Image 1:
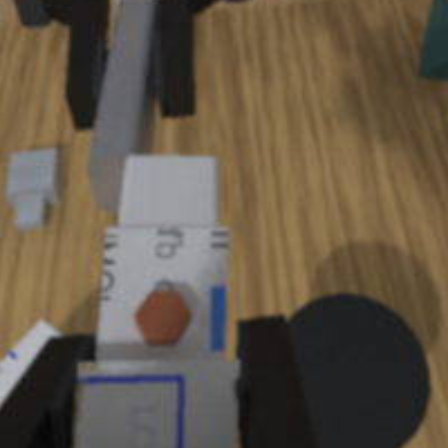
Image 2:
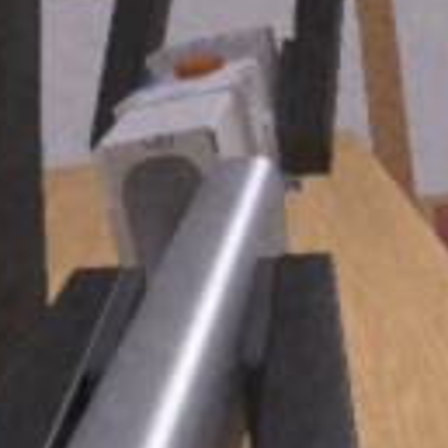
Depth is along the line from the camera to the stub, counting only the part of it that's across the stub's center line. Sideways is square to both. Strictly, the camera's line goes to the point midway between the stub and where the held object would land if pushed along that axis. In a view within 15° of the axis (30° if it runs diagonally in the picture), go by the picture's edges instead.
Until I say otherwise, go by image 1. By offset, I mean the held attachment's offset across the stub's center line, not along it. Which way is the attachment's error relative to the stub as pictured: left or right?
Right

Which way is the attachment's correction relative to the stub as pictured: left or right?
Left

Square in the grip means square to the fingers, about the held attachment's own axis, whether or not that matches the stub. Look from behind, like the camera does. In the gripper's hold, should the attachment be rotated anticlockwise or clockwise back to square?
It should be rotated anticlockwise by 8 degrees.

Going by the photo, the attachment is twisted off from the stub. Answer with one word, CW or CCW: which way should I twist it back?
CCW

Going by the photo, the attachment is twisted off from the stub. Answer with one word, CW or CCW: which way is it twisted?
CW

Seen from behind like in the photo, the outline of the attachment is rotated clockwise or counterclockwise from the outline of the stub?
clockwise
